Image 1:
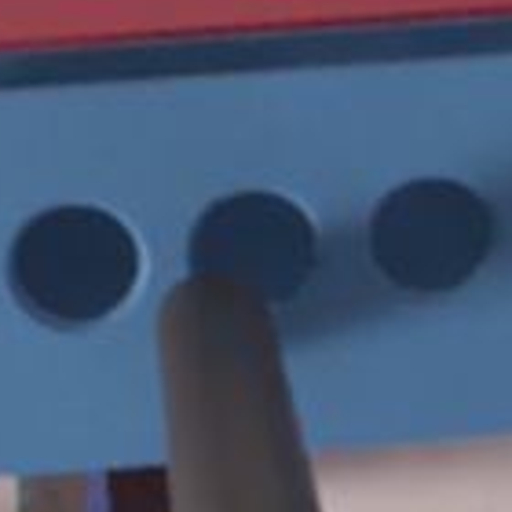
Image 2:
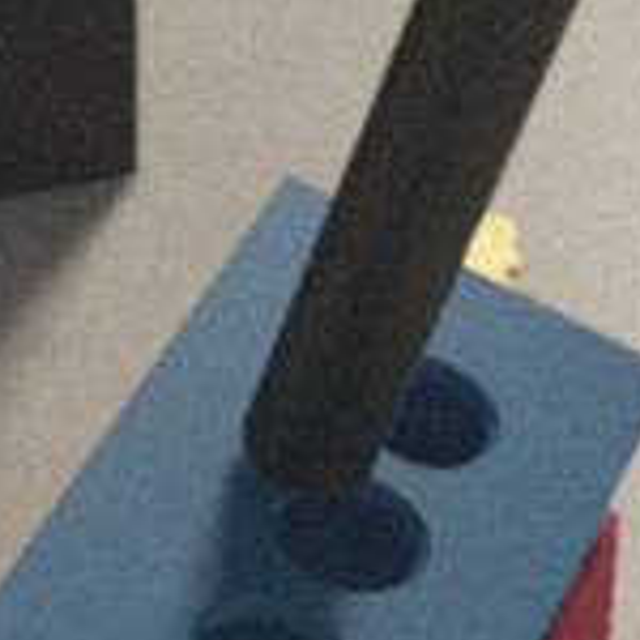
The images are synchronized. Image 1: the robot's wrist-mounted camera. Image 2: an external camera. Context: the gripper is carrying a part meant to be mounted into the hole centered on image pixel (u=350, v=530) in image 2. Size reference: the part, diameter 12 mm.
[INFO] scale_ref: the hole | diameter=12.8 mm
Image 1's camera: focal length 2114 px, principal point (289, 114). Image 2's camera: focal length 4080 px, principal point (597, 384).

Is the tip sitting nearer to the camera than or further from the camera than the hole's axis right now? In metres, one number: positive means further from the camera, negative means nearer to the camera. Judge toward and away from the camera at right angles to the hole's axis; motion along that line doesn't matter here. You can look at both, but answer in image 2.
0.0056
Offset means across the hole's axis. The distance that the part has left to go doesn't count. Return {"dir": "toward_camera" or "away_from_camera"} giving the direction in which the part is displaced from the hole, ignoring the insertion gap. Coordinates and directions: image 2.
{"dir": "away_from_camera"}
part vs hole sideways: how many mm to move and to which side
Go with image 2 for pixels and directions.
6.2 mm, right
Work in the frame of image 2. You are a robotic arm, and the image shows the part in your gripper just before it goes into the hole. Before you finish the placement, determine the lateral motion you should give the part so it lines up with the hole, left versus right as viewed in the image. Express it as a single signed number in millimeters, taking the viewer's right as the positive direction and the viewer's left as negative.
+6.2 mm
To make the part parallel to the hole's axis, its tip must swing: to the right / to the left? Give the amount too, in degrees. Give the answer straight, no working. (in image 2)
0°
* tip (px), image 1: (213, 326)
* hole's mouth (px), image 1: (256, 253)
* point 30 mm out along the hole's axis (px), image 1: (284, 359)
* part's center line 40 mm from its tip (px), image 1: (243, 492)
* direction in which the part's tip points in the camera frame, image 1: [-0.10, -0.25, 0.96]
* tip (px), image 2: (308, 444)
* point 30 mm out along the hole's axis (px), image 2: (461, 280)
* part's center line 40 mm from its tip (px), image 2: (453, 100)
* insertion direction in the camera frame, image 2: [-0.34, 0.69, 0.64]
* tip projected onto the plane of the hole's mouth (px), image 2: (301, 461)
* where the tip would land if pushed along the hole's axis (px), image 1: (212, 319)
